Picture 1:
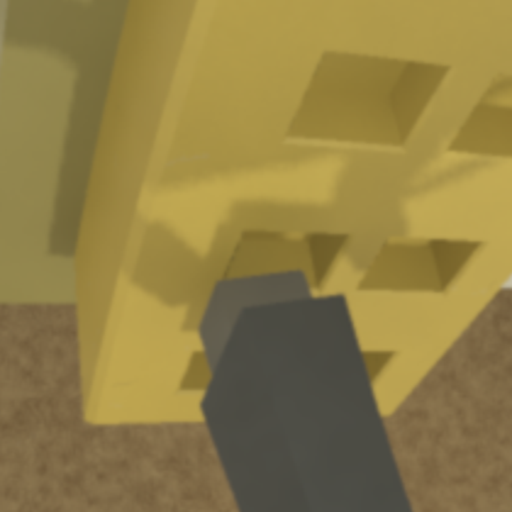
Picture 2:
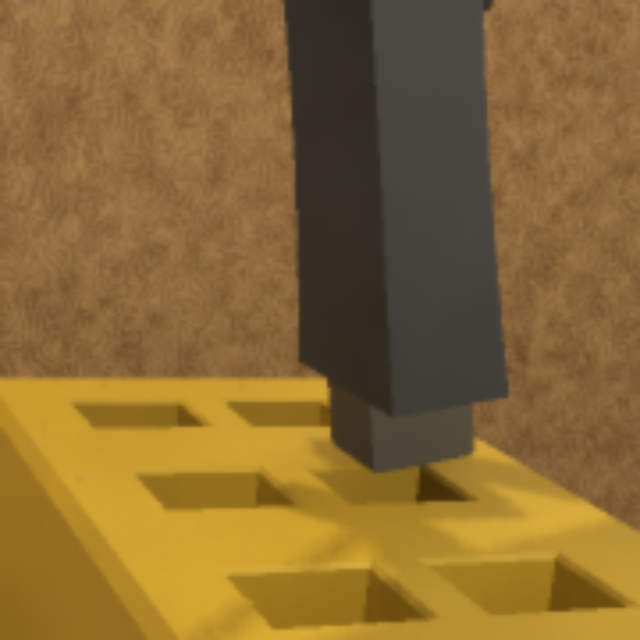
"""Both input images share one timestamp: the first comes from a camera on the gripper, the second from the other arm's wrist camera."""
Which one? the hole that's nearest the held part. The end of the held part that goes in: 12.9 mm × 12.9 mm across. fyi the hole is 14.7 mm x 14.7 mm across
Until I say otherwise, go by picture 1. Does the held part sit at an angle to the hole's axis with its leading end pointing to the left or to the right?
left

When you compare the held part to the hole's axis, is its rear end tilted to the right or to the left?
right

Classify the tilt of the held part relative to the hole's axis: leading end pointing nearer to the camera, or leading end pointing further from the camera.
nearer

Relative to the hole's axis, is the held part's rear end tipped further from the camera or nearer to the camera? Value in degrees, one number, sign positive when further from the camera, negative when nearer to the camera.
3

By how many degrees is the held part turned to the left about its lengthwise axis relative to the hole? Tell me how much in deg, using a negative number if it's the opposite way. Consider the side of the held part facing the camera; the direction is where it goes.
1

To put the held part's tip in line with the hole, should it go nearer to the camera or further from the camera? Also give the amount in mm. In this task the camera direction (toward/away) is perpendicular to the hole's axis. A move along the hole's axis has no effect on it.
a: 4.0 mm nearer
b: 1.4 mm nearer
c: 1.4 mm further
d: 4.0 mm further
a

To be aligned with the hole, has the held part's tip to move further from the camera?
no
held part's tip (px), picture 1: [248, 298]
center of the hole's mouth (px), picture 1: [284, 264]
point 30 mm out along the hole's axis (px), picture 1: [318, 464]
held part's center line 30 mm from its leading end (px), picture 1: [313, 492]
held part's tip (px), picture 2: [402, 450]
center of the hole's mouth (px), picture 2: [388, 482]
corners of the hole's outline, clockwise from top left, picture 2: [307, 466], [420, 463], [473, 499], [353, 502]
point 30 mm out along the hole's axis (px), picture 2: [414, 220]
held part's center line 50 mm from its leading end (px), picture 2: [378, 10]
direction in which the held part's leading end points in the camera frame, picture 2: [0.06, 0.93, 0.36]
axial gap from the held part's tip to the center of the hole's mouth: 2.2 mm
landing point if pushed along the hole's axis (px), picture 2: [400, 468]
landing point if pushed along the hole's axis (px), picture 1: [246, 285]

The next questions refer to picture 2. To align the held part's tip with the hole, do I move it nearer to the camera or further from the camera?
nearer

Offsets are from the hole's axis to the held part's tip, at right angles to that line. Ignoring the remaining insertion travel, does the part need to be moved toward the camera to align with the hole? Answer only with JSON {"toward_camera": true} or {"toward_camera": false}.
{"toward_camera": true}
